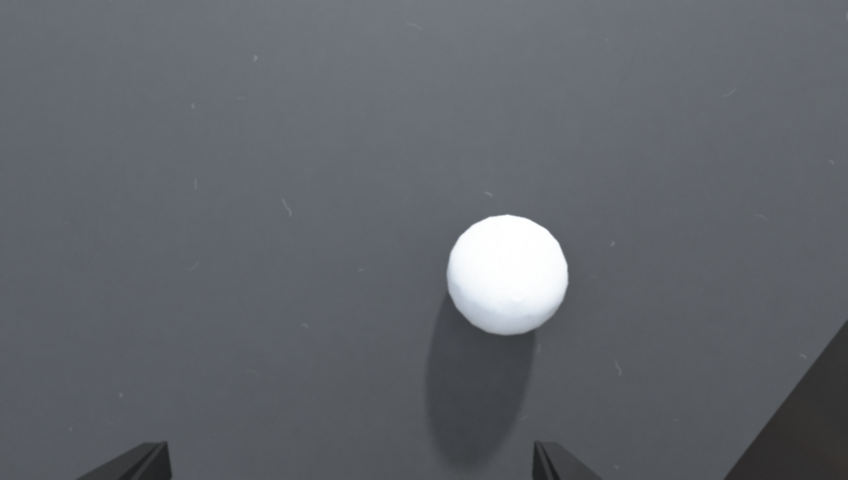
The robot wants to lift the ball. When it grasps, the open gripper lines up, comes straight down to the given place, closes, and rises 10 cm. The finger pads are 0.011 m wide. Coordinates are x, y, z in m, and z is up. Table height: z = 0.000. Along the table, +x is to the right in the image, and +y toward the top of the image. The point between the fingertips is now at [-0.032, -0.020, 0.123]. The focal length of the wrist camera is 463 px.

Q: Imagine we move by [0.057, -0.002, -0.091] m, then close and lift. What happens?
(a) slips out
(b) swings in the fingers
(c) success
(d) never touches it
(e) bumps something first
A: a

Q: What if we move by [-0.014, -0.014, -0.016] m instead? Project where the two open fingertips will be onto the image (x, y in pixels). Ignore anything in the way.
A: [158, 462] and [473, 462]

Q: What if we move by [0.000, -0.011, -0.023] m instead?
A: [212, 438] and [514, 438]
